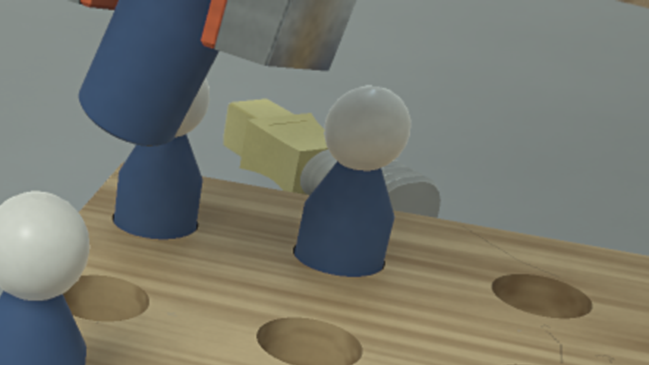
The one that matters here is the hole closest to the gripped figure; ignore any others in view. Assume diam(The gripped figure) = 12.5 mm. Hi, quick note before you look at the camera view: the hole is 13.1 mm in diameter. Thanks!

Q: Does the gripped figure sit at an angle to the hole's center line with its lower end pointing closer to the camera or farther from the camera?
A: farther

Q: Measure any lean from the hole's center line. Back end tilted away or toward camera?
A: toward

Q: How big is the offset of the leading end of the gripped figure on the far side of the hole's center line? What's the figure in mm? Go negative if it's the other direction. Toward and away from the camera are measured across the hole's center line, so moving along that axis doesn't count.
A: -2.5

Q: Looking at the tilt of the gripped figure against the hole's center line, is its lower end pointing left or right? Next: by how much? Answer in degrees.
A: left, 18°

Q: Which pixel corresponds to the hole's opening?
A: (100, 297)

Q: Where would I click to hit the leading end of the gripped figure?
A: (125, 116)

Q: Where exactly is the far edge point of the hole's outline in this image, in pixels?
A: (102, 275)

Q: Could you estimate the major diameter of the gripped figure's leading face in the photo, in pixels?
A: 97 px

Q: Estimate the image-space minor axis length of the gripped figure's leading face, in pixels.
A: 46 px

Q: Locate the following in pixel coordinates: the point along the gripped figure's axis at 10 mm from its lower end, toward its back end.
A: (161, 41)

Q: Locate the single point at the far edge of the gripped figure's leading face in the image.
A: (130, 94)

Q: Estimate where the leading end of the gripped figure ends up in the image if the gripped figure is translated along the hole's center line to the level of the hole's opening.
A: (106, 307)
